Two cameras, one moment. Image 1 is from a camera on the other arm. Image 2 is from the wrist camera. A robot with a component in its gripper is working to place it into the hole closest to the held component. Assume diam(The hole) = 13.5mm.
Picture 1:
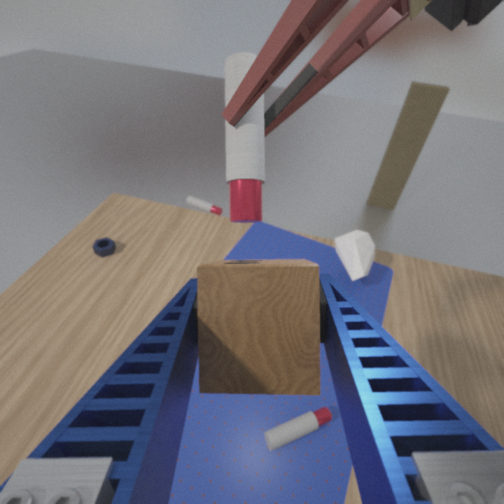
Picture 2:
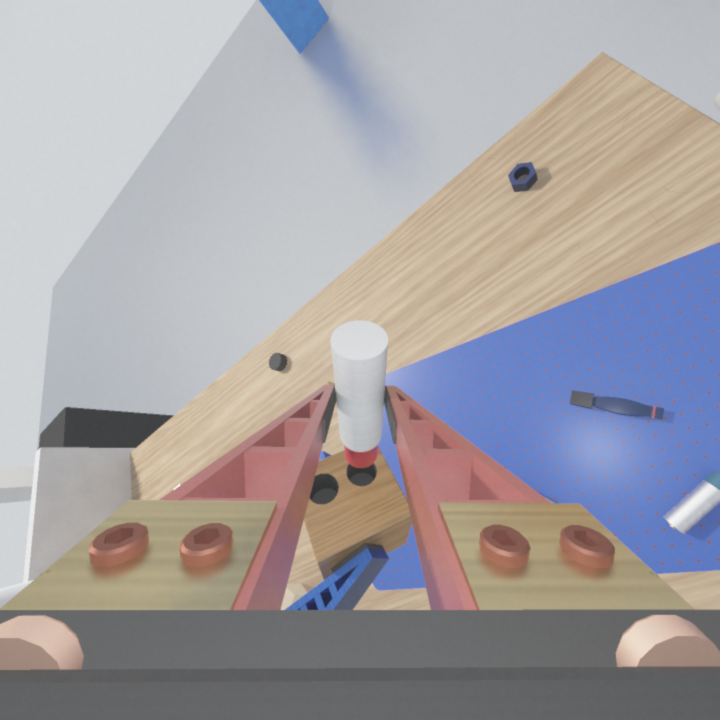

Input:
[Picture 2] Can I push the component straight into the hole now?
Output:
Yes. It's lined up and straight, so push it straight in.
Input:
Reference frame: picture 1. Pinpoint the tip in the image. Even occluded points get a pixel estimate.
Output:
[246, 221]
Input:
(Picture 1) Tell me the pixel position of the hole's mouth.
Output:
[246, 260]
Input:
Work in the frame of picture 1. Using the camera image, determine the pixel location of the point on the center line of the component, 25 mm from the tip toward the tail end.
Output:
[245, 160]
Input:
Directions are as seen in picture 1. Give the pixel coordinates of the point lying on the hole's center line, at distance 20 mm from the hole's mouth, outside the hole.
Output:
[246, 212]
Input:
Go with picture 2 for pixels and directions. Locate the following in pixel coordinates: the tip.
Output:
[361, 453]
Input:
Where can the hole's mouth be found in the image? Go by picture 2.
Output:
[361, 471]
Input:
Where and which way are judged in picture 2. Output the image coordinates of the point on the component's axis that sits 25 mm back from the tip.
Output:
[360, 419]
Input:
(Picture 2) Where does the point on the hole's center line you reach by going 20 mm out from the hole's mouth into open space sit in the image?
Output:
[361, 448]
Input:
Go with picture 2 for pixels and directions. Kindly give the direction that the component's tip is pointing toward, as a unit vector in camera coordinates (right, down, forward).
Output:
[-0.01, 0.70, 0.72]
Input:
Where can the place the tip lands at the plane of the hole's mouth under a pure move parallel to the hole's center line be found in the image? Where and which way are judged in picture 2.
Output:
[361, 471]
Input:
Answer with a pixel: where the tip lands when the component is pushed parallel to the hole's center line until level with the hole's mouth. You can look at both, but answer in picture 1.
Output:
[246, 260]
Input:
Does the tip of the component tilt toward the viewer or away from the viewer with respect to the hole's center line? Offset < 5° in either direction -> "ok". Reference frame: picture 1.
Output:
ok
